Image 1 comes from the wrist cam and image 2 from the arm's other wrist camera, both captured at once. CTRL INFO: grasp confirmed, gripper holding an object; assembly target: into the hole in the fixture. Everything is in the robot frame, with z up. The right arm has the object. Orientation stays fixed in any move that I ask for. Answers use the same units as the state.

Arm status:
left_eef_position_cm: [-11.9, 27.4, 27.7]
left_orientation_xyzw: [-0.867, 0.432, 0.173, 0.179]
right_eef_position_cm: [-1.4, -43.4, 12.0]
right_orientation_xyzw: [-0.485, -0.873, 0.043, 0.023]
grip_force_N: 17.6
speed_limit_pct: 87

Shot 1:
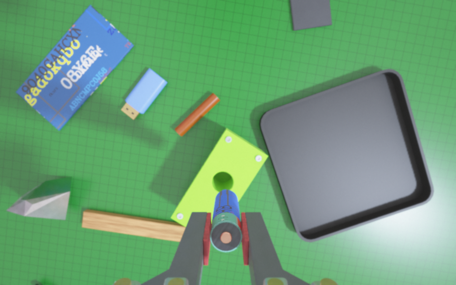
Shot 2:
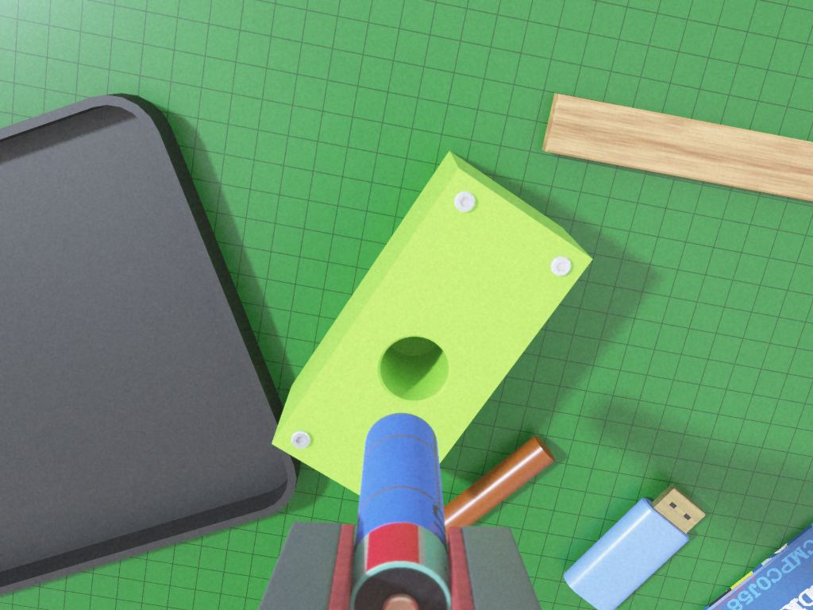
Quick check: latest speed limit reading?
87%
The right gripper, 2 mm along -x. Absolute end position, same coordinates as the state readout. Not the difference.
[-1.6, -43.4, 12.0]
